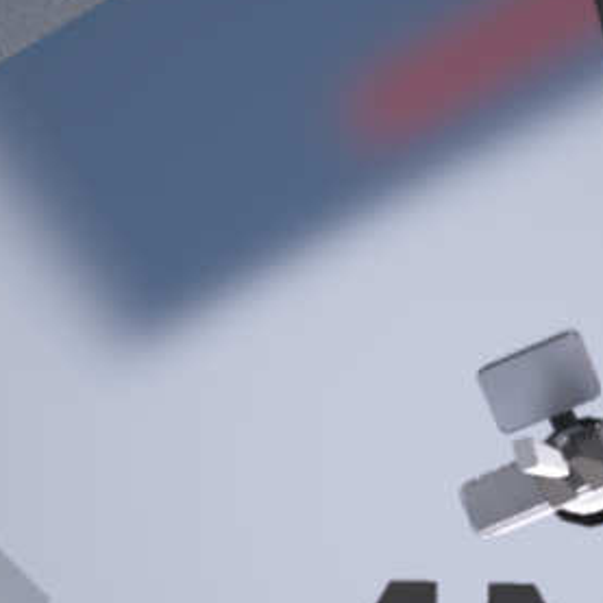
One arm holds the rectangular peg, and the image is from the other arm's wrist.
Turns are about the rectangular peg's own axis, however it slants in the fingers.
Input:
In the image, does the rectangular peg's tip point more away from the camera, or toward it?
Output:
toward
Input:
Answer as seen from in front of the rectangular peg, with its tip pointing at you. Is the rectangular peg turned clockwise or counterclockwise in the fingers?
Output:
clockwise
